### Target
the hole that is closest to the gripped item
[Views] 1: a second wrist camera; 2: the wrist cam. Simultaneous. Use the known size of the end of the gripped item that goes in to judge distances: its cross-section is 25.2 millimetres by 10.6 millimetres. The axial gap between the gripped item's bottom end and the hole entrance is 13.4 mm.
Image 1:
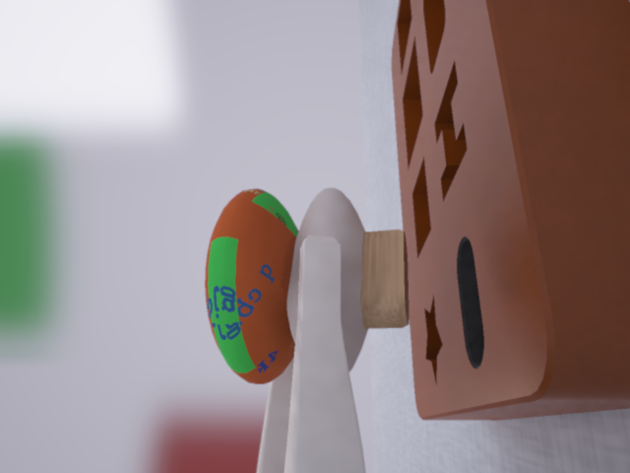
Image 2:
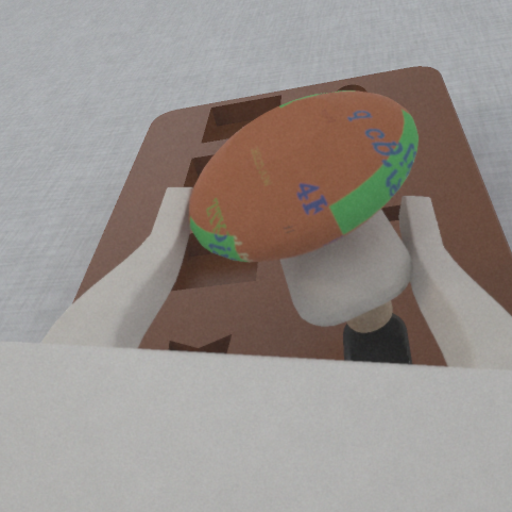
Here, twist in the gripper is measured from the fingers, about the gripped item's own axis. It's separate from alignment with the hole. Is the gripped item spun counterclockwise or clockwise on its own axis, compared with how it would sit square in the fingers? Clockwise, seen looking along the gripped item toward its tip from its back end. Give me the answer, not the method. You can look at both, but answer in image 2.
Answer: Counterclockwise
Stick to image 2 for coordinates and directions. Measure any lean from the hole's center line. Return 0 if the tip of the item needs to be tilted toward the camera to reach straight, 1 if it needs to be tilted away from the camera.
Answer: 1
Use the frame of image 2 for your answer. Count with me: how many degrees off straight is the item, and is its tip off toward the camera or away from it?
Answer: 2.1 degrees, toward the camera.
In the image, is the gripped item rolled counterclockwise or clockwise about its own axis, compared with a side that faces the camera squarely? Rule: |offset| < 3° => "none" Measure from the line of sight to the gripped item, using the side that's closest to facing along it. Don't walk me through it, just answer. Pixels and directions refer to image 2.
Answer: none
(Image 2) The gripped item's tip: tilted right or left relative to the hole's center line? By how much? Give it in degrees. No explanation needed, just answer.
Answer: Right, 13.1°
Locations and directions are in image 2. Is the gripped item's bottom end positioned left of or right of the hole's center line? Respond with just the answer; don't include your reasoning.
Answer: Left
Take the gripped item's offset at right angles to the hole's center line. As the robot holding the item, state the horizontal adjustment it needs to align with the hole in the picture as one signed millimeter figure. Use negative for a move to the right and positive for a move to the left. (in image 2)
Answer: -1.2 mm
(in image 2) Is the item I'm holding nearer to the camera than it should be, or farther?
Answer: It's farther than it should be.
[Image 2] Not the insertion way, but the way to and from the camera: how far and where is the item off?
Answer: 6.4 mm too far from the camera
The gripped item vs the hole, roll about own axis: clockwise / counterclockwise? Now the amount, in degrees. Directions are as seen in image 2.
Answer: Counterclockwise, 13.6°
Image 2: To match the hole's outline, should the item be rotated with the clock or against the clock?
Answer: with
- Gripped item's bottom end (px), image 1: x=406, y=276
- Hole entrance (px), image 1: x=469, y=300
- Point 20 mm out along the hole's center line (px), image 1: x=380, y=300
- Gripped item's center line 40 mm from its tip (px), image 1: x=248, y=284
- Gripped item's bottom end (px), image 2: x=361, y=296
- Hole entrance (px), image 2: x=377, y=356
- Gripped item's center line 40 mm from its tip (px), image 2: x=289, y=154
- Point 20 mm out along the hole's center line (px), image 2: x=366, y=293
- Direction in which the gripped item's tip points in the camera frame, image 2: [0.44, 0.75, 0.49]
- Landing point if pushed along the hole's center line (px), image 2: x=368, y=336
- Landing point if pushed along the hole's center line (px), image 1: x=464, y=275
